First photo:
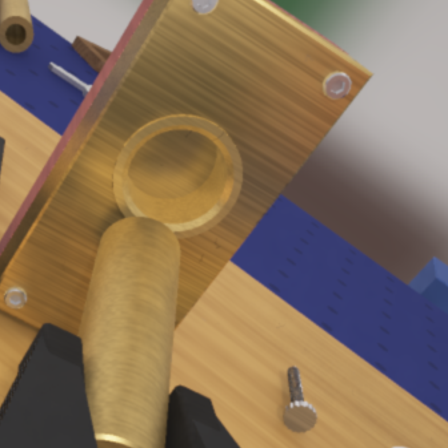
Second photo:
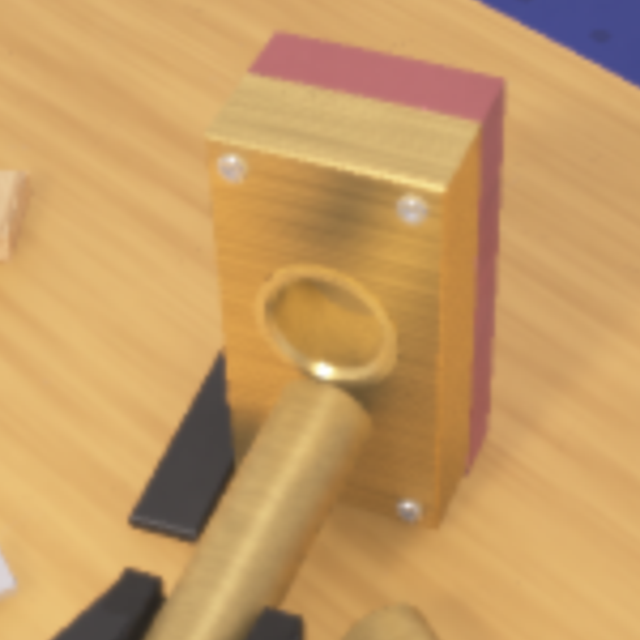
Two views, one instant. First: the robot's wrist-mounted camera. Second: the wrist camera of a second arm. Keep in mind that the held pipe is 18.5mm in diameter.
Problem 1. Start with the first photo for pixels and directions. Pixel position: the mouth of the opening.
[177, 180]
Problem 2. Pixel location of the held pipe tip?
[139, 252]
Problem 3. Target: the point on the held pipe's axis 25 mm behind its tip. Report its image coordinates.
[128, 316]
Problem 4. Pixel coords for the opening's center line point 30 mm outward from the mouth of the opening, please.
[193, 236]
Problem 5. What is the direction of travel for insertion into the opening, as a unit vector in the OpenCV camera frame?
[0.04, -0.52, 0.85]
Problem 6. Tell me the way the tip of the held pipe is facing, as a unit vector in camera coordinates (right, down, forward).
[0.17, -0.61, 0.77]
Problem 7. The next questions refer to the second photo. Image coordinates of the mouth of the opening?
[325, 329]
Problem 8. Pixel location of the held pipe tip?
[327, 410]
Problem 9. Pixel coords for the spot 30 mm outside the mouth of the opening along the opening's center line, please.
[261, 443]
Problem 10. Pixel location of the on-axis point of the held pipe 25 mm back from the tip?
[270, 516]
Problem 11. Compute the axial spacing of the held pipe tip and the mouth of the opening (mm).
3
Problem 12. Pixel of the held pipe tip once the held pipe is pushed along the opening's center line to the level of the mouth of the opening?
[334, 398]
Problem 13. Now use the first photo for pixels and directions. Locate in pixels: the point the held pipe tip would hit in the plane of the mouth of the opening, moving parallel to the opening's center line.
[138, 246]
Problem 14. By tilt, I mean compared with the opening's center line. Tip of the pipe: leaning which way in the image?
Right
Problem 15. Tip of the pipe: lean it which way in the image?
Left
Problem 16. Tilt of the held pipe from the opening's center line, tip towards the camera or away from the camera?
towards
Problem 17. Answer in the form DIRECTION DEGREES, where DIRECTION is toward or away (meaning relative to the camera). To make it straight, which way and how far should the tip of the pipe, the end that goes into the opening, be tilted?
away 4
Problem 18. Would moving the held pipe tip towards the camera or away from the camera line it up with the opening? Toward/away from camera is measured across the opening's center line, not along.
towards
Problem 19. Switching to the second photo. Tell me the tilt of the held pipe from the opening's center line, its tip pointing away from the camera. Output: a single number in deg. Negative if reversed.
-10
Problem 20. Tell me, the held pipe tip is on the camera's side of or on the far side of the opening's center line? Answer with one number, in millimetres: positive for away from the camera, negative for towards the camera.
16
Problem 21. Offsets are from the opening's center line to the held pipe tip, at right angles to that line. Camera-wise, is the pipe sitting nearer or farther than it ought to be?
farther
